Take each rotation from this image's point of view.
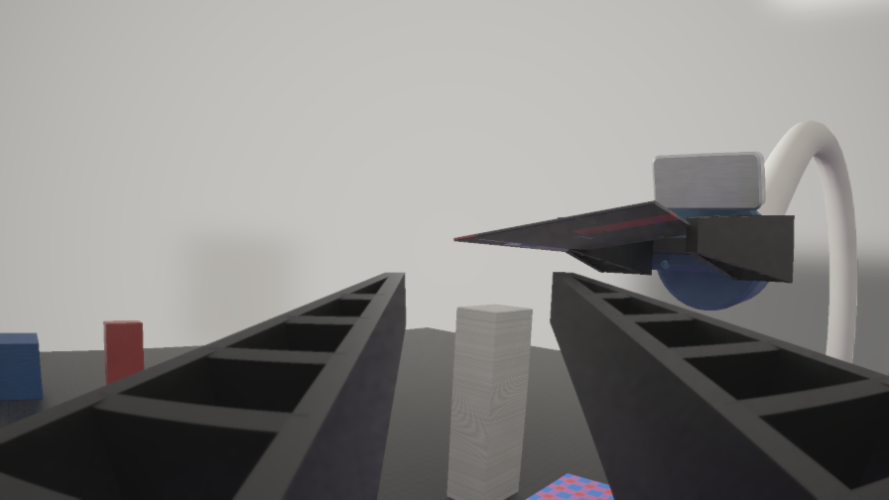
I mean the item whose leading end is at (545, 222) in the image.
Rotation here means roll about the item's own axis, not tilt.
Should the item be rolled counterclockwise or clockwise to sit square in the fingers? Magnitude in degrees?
Clockwise, 10°
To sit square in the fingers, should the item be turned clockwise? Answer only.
Yes
